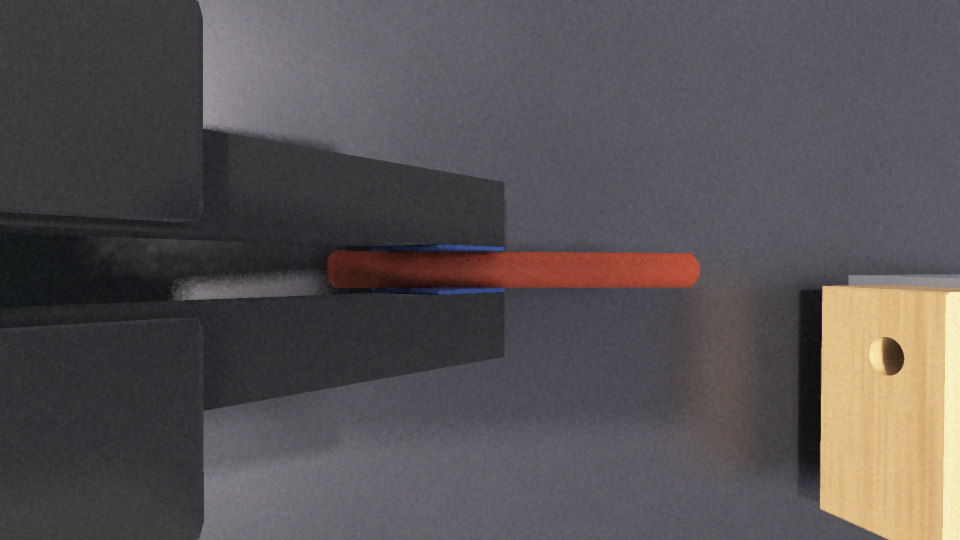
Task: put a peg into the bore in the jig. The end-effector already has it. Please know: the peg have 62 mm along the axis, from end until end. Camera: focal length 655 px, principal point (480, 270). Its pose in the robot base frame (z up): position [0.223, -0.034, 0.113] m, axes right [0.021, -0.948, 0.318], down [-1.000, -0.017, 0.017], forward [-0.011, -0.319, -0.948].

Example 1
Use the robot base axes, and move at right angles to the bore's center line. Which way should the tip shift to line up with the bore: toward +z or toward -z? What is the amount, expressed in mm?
+z, 8.1 mm
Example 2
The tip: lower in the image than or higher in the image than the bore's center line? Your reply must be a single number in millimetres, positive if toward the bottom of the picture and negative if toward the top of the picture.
-16.2
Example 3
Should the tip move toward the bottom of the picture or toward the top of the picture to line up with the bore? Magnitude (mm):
down, 16.2 mm
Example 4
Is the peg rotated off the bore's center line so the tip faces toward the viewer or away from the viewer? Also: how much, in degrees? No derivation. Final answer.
toward, 10°
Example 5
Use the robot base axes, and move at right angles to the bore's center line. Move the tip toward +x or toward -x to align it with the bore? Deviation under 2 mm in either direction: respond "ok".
-x
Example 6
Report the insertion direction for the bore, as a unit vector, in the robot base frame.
[0.02, -1.00, 0.00]
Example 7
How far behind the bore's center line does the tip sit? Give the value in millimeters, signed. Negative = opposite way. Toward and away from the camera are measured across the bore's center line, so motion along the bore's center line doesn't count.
6.4
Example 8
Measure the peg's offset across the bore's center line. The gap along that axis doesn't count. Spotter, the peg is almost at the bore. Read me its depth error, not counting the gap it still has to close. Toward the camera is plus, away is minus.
-6.4 mm
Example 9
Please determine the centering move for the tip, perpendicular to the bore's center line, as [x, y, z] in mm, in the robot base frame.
[-15.5, -0.3, 8.1]
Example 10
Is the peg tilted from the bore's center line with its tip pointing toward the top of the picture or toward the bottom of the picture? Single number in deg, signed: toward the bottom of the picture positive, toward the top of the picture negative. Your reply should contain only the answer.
1
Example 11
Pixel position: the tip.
(694, 270)
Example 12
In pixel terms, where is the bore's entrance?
(886, 356)
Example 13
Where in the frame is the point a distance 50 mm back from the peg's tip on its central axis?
(406, 269)
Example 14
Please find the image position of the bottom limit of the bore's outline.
(887, 375)
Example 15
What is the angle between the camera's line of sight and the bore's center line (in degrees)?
40°
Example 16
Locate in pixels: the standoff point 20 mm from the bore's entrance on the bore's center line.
(798, 361)
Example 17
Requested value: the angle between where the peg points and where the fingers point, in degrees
43°
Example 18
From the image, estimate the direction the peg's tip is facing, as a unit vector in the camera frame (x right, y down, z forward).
[0.99, 0.00, 0.15]
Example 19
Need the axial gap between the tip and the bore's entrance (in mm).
35.0 mm
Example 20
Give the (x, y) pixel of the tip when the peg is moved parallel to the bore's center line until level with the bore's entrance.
(849, 269)
